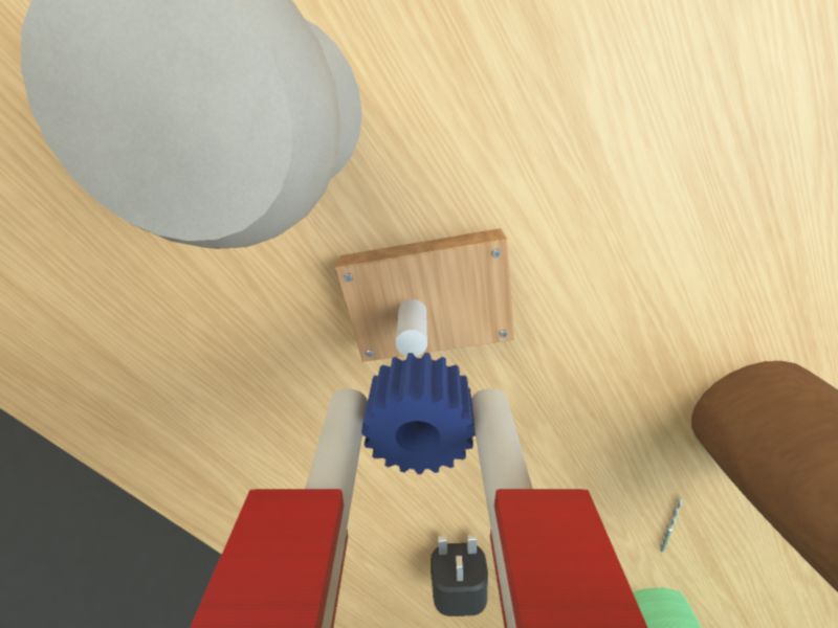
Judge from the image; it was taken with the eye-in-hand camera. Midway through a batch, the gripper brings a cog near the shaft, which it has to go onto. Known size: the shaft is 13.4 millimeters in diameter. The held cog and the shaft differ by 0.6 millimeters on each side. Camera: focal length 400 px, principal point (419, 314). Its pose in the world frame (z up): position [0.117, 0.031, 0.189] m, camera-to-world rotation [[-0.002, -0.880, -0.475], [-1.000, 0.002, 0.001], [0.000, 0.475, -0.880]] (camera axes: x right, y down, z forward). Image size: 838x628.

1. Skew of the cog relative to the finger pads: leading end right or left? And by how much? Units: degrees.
Right, 2°
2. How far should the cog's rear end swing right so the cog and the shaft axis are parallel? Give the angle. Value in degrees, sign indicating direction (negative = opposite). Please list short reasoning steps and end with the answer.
Leading end at (420, 392)
20 mm back along its center line: (418, 434)
If it were straight, that would be at (420, 432)
The difference has a component of 2.3 px left
At about 3.09 px/mm, that's 2.3 / 3.09 = 0.7 mm
Its rear end leans asin(0.7 / 20) = 2° that way, so its leading end points right
Answer: +2
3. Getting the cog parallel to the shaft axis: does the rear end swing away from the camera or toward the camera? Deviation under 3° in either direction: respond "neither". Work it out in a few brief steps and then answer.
If it were straight, the cog would be seen about 40° from end-on
It's seen about 42° from end-on
Its rear end leans 42 - 40 = 2° away from the camera, so its leading end points toward the camera
Answer: neither
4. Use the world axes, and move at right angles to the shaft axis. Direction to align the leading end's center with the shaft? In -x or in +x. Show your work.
Move right ≈ -3.7 mm, along [-0.02, -1.00, 0.00]
Move away from the camera ≈ -4.1 mm, along [-1.00, 0.02, 0.00]
x: -3.7 × -0.02 + -4.1 × -1.0 = 4.2 mm
Answer: +x
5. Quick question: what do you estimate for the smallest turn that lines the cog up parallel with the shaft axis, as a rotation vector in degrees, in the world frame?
[2, 2, 0]
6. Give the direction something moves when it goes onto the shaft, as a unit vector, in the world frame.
[0.00, 0.00, -1.00]
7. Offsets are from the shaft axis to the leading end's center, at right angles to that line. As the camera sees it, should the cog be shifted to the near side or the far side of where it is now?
the near side
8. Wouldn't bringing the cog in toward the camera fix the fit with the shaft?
Yes
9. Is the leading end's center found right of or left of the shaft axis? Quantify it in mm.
Right, 3.7 mm
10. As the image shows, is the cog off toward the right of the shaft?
Yes
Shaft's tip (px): (411, 343)
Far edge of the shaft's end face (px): (411, 356)
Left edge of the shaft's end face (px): (395, 343)
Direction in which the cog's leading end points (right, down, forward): [0.04, -0.51, 0.86]
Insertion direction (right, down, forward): [0.00, -0.48, 0.88]
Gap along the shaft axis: 26.9 mm
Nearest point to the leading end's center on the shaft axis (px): (410, 383)
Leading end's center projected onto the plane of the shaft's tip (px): (420, 351)
